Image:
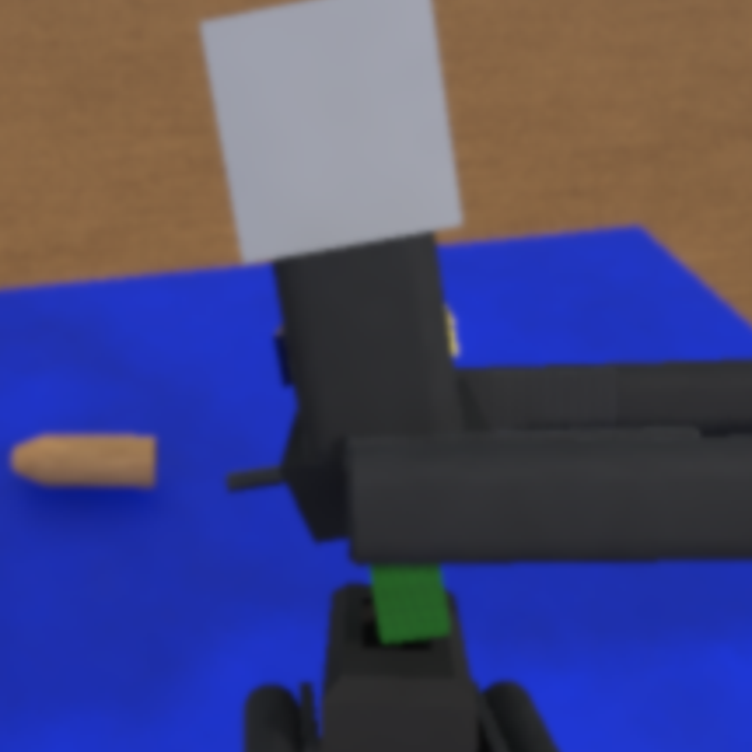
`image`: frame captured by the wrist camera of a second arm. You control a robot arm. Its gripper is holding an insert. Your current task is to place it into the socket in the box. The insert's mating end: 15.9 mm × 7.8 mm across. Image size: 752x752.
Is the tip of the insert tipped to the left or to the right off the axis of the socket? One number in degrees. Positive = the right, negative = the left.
9
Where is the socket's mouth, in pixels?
[395, 622]
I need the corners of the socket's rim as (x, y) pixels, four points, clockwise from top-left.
[362, 598], [425, 599], [432, 650], [361, 648]
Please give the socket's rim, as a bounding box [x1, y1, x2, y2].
[361, 598, 432, 650]
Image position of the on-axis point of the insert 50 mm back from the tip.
[345, 191]
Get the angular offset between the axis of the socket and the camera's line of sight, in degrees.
68°
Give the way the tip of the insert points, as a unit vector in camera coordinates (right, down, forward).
[0.18, 0.97, 0.19]
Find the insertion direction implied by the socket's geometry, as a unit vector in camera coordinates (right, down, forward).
[0.01, 0.98, 0.20]
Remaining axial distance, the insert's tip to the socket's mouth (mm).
2.3 mm
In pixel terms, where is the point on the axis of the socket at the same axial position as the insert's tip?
[395, 604]
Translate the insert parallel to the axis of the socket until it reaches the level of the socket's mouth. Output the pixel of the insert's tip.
[413, 631]
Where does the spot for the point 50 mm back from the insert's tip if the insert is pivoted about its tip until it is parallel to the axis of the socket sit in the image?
[420, 184]
